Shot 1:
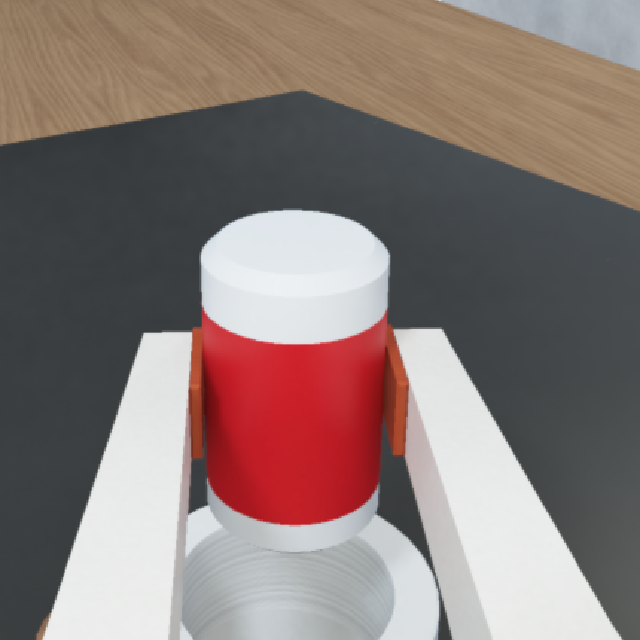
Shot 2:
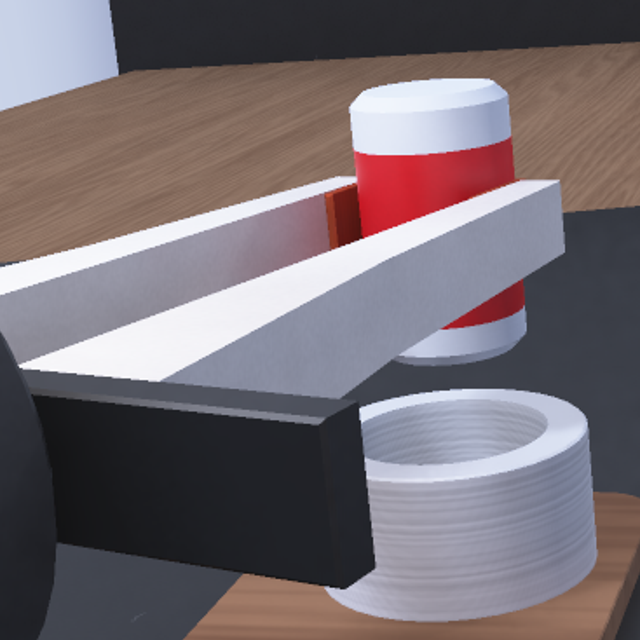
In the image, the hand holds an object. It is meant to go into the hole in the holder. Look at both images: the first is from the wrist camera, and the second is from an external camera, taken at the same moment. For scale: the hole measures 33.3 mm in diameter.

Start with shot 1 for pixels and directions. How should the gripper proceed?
It's lined up and straight, so push it straight in.
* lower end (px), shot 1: (292, 504)
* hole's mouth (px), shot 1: (284, 586)
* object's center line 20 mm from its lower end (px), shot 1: (293, 386)
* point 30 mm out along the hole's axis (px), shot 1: (285, 417)
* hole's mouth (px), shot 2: (447, 430)
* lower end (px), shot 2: (451, 347)
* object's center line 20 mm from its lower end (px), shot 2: (440, 227)
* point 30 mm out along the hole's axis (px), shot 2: (431, 252)
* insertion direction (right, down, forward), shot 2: [0.08, 0.97, 0.24]
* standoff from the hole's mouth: 13.9 mm
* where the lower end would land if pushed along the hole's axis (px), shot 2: (458, 428)
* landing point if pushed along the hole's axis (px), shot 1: (291, 579)
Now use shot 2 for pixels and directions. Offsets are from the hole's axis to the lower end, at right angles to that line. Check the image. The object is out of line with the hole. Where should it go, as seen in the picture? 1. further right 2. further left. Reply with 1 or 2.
2
